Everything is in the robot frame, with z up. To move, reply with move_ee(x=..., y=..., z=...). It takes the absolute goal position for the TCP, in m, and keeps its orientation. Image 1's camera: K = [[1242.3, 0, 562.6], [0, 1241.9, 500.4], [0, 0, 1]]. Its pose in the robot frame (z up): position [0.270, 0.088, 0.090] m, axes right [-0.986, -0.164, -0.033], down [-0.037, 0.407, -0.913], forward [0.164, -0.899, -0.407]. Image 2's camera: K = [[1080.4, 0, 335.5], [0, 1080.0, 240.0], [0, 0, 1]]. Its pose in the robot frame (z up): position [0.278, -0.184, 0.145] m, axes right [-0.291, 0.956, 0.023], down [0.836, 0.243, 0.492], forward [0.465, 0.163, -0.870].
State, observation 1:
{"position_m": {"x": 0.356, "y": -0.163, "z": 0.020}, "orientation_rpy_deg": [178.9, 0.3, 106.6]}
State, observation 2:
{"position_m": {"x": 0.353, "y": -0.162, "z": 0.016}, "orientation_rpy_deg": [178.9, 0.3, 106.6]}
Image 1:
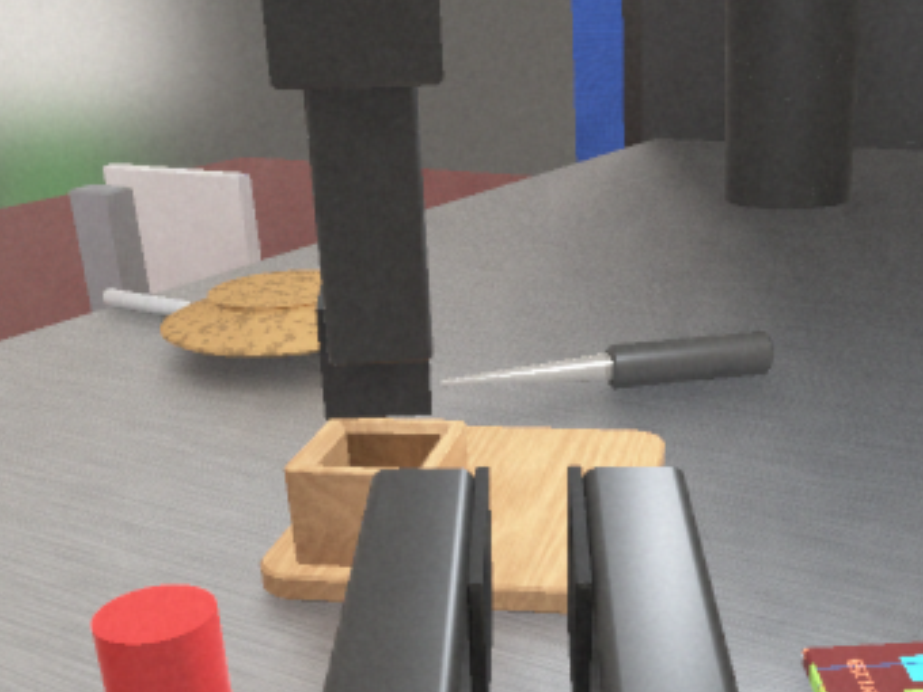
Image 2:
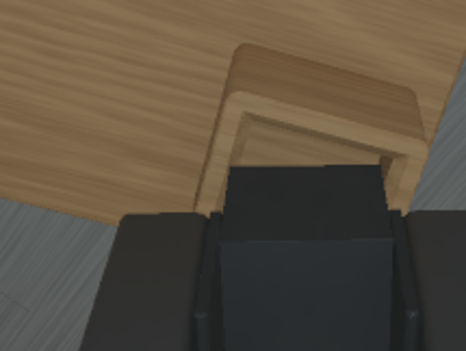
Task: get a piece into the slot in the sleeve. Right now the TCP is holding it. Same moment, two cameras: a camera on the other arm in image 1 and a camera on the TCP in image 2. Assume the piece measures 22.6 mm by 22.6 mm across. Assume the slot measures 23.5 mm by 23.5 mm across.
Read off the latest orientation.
[178.9, 0.3, 106.6]
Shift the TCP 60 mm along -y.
move_ee(x=0.353, y=-0.222, z=0.016)
